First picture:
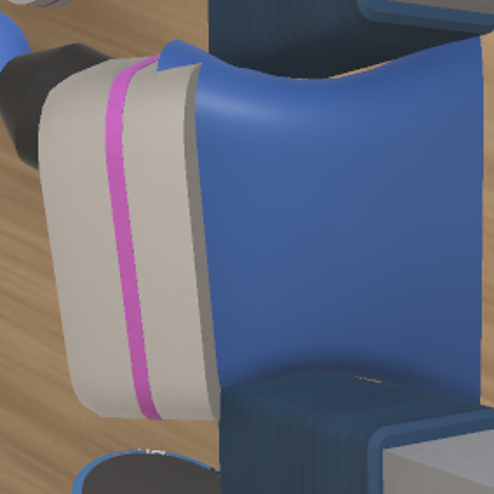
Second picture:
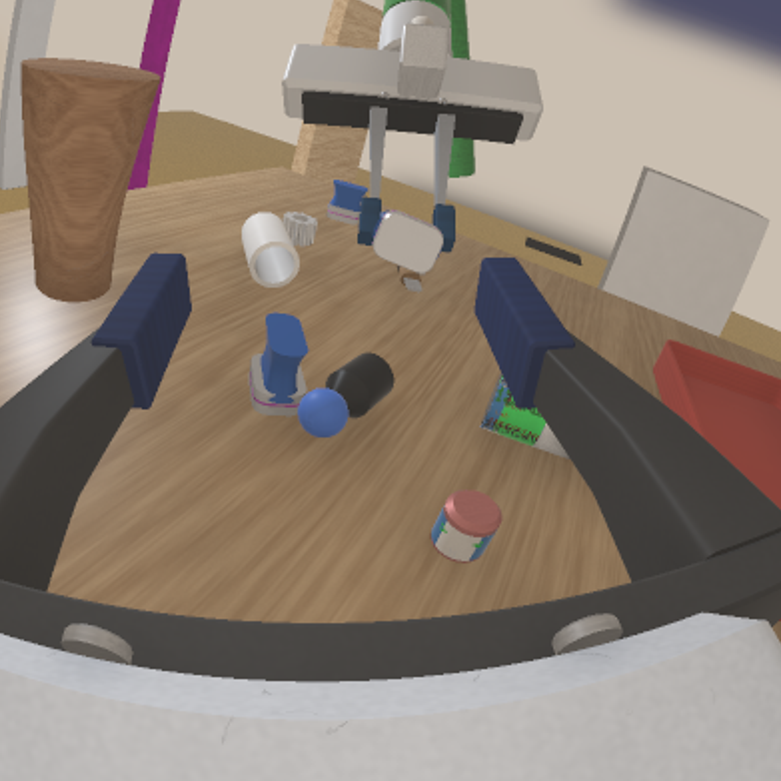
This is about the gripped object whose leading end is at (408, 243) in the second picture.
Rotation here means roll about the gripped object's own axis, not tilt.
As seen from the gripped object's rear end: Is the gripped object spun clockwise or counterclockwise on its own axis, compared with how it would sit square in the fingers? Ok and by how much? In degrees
Counterclockwise, 18°
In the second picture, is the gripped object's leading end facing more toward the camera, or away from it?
Toward
